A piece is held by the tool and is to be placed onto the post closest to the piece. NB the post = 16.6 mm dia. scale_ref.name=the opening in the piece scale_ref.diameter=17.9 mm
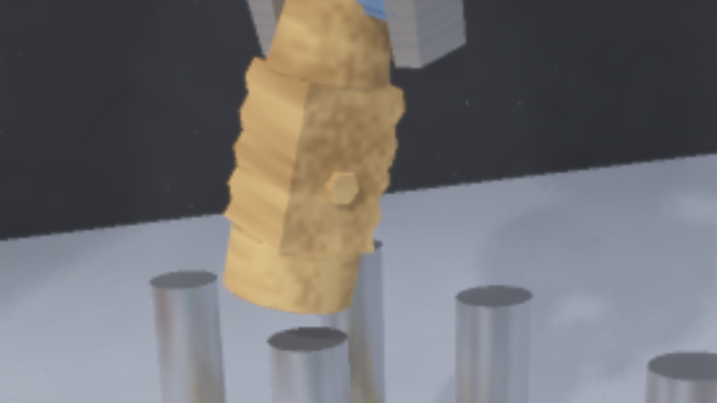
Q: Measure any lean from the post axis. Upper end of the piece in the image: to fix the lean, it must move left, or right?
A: left
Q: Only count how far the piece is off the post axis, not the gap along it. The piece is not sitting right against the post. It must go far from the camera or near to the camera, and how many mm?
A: Far from the camera, by 5 mm.
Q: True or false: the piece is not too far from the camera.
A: True
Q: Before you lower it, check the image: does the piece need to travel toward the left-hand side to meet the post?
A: No
